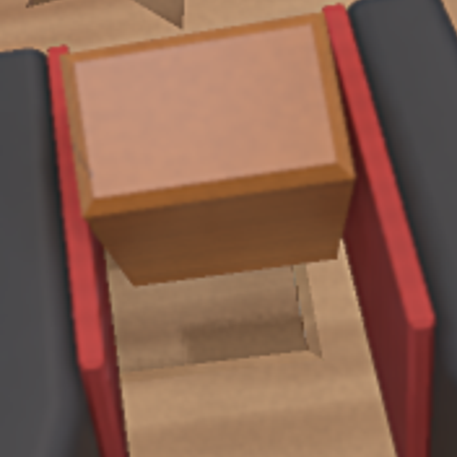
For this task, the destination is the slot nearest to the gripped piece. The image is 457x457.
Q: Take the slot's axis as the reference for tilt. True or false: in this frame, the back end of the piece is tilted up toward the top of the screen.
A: False

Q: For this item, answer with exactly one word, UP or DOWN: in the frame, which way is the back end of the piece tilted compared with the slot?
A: DOWN

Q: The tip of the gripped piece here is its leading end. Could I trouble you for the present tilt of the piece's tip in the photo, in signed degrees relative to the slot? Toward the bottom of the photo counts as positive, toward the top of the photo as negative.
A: -3°

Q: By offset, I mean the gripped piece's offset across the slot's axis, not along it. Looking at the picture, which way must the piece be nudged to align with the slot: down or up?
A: Down

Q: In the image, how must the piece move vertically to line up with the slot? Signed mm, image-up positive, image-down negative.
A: -1.3 mm

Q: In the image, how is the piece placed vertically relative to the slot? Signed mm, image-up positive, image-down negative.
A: +1.3 mm

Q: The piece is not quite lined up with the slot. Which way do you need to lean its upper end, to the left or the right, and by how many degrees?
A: To the right, 2°

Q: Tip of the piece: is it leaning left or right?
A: Right.

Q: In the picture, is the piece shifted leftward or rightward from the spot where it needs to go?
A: It's shifted rightward.

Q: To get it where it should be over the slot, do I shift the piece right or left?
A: left
